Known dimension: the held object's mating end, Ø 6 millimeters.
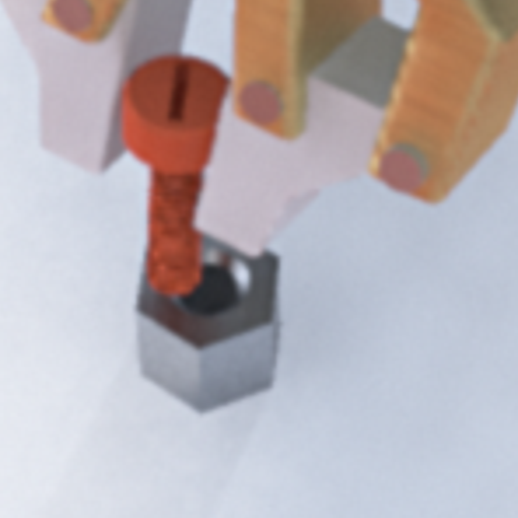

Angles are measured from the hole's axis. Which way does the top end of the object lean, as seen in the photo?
Right
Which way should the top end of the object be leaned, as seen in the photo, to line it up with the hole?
Left
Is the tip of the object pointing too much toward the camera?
Yes
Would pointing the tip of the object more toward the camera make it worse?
Yes
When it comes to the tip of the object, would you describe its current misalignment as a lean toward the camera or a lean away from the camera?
Toward
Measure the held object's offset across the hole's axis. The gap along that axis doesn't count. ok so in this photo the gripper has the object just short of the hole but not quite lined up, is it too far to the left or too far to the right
too far to the left
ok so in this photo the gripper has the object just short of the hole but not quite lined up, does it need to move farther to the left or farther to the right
farther to the right
